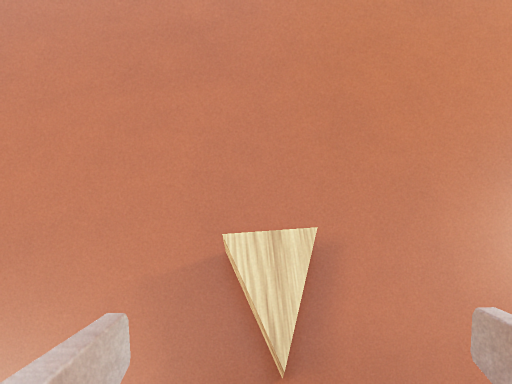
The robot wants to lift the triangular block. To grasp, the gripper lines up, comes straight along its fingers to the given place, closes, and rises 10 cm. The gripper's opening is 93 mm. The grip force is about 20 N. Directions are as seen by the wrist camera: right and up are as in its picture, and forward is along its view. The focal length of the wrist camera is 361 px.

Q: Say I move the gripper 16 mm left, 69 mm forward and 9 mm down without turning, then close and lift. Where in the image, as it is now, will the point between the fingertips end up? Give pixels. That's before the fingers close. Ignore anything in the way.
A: [248, 296]

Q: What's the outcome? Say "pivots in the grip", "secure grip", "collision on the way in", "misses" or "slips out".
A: secure grip

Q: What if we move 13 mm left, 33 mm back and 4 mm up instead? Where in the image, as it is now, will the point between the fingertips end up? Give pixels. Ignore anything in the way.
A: [247, 383]

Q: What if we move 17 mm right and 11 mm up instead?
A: [363, 293]

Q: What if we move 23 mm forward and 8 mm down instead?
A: [290, 331]

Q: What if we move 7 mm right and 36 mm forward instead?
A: [305, 296]

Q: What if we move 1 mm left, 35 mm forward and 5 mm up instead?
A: [284, 283]

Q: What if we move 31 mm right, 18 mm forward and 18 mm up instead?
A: [388, 258]
